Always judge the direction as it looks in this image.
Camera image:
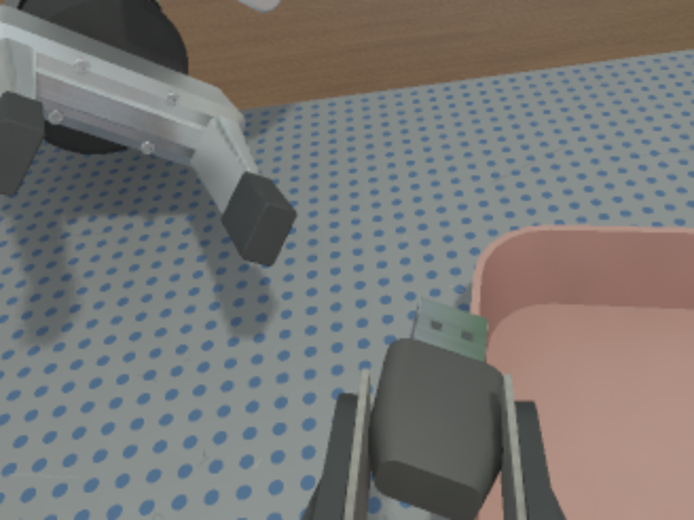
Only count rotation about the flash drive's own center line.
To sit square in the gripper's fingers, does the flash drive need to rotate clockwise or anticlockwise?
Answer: anticlockwise
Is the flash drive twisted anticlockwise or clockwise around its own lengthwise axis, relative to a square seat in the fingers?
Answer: clockwise
